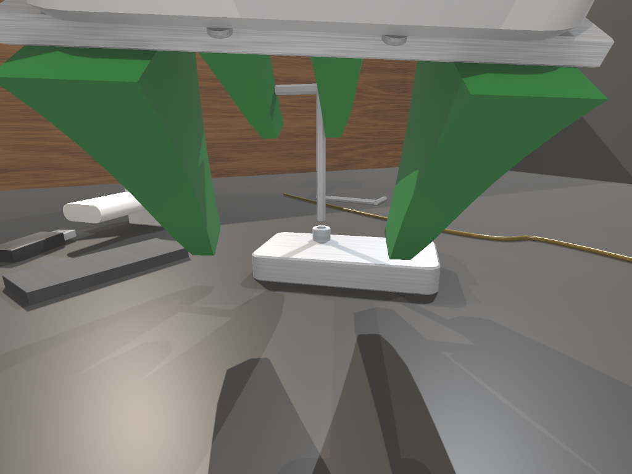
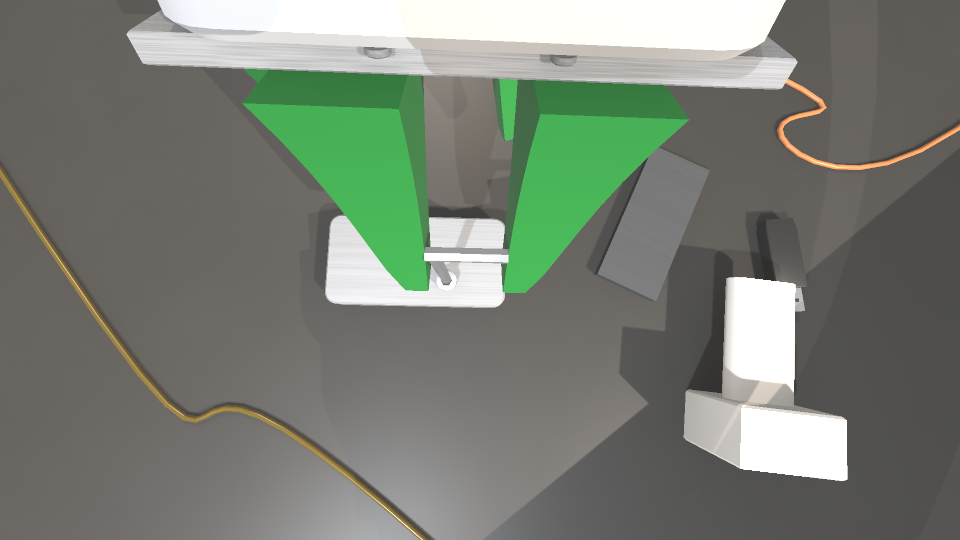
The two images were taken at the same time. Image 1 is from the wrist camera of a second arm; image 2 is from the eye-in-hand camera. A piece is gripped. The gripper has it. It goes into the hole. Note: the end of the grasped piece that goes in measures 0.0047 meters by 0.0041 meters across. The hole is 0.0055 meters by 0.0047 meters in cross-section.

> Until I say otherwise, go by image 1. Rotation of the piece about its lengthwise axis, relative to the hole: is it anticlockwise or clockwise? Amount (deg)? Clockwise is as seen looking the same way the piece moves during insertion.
0°
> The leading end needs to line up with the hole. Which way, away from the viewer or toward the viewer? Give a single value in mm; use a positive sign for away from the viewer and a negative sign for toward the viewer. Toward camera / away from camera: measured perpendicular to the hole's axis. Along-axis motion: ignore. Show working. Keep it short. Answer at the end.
Leading end at (321, 220), hole at (321, 227)
Gap along the axis ≈ 3.7 mm
Pushed straight in, it lands at (321, 227)
Its miss has a component of 0.0 px away from the viewer
Scale that way ≈ 0.48 px/mm
Offset = 0.0 / 0.48 = 0.0 mm
Final answer: 0.0
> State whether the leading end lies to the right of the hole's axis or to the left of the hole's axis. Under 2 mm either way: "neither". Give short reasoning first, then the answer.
Leading end at (321, 220), hole at (321, 227)
Gap along the axis ≈ 3.7 mm
Pushed straight in, it lands at (321, 227)
Its miss has a component of 0.4 px to the left
Scale that way ≈ 1.92 px/mm
Offset = 0.4 / 1.92 = 0.2 mm
Final answer: neither
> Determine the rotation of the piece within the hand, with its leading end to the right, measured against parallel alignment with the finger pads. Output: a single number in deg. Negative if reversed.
-1
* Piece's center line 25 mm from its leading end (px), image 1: (321, 172)
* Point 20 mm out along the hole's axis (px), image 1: (321, 189)
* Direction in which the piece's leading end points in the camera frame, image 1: [0.00, 0.96, 0.28]
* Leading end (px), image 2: (446, 279)
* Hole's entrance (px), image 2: (446, 280)
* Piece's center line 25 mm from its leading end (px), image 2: (442, 271)
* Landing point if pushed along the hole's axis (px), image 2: (446, 280)
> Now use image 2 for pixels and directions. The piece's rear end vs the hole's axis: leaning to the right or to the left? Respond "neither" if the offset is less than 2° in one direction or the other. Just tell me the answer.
neither
